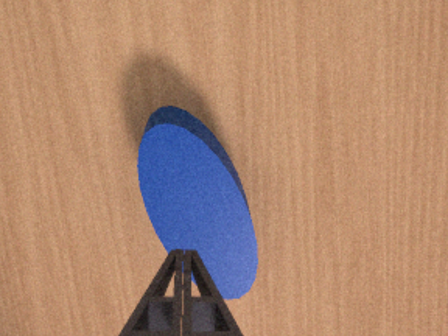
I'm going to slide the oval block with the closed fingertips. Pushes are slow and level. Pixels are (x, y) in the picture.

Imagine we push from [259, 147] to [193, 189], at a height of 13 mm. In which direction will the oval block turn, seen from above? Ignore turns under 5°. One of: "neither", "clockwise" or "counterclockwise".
counterclockwise
